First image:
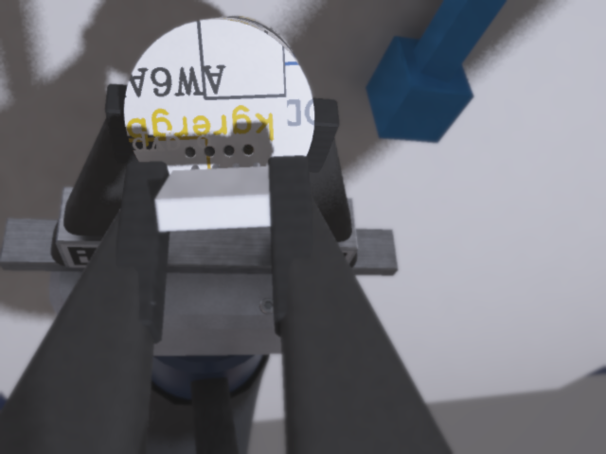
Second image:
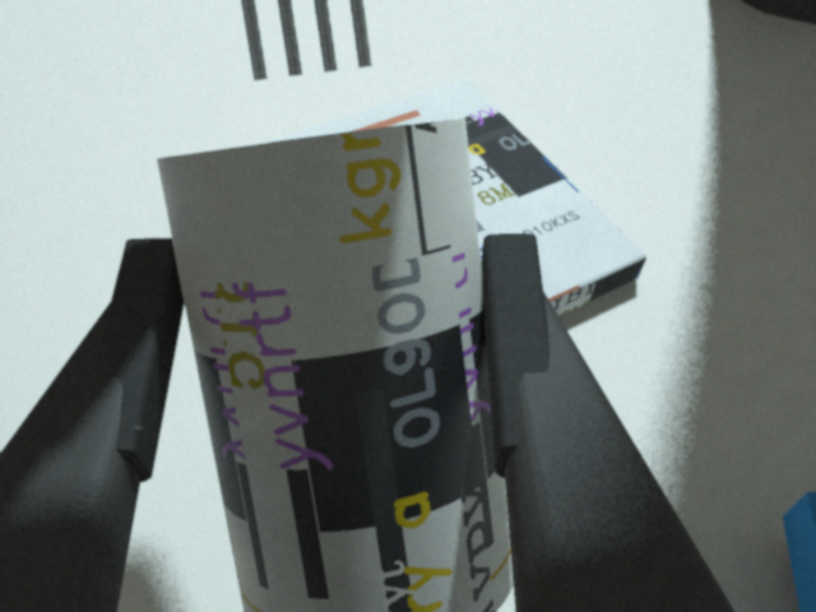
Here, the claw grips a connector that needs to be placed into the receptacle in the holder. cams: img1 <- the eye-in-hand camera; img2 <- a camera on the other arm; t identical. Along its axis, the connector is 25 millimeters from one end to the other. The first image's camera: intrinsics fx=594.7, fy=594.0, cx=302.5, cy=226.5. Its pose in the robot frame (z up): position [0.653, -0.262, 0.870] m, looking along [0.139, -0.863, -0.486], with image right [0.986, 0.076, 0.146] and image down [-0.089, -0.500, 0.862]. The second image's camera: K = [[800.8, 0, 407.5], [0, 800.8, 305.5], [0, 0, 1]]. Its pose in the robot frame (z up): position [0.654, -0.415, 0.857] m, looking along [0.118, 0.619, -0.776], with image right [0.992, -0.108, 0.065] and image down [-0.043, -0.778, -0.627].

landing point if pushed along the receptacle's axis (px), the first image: (228, 159)

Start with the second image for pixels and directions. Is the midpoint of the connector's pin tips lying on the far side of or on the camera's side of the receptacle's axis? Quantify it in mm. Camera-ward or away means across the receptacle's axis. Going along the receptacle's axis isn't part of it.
camera's side, 1.5 mm

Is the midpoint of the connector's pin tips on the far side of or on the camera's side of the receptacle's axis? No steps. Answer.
camera's side
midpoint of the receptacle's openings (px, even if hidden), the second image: (307, 138)
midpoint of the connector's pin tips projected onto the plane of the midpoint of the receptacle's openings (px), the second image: (322, 136)
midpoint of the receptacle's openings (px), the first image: (219, 151)
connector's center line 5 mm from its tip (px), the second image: (305, 21)
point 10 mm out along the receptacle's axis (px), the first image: (214, 164)
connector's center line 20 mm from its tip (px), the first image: (216, 203)
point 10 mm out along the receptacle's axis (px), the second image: (292, 37)
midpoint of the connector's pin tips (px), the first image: (226, 167)

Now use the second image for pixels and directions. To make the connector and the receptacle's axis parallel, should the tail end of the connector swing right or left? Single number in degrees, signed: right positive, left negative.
0
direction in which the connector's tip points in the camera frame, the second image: [0.13, 0.97, 0.21]
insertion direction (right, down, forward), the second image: [0.13, 0.97, 0.21]

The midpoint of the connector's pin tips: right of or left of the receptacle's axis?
right

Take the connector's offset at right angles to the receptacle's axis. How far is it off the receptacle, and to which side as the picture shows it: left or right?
1.6 mm to the right
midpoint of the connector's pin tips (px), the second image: (313, 73)
